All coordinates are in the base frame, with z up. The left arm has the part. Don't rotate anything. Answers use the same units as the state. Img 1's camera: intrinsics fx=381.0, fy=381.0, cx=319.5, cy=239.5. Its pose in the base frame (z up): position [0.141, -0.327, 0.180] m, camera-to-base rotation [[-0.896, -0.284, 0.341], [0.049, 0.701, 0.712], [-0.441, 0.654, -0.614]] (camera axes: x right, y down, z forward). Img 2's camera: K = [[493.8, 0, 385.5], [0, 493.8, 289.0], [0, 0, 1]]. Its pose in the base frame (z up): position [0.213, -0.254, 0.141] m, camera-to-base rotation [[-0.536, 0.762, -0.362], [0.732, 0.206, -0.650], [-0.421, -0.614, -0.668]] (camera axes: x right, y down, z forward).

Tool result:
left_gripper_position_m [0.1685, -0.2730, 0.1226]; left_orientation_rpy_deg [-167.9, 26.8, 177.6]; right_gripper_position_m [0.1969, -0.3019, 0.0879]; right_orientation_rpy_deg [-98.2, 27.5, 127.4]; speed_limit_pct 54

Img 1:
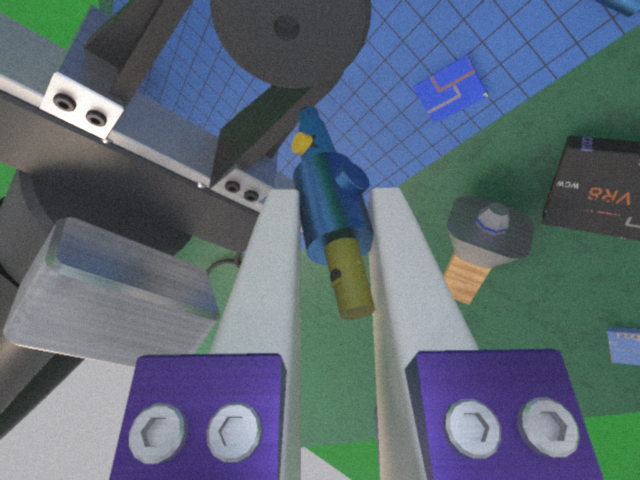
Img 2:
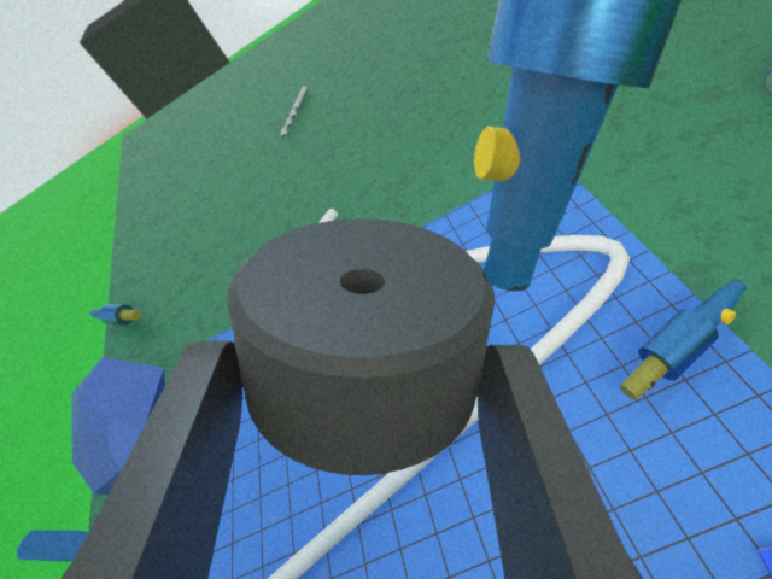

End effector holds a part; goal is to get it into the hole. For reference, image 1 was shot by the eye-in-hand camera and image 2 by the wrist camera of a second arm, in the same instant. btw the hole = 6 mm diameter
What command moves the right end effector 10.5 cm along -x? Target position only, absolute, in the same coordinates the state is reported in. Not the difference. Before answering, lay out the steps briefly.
Now at [0.1969, -0.3019, 0.0879]
Move by [-0.1050, 0.0000, 0.0000]
x: 0.1969 - 0.1050 = 0.0919
y: -0.3019 + 0.0000 = -0.3019
z: 0.0879 + 0.0000 = 0.0879
Answer: [0.0919, -0.3019, 0.0879]
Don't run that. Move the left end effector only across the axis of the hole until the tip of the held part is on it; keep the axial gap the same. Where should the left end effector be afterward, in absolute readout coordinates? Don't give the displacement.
[0.1698, -0.2908, 0.1279]
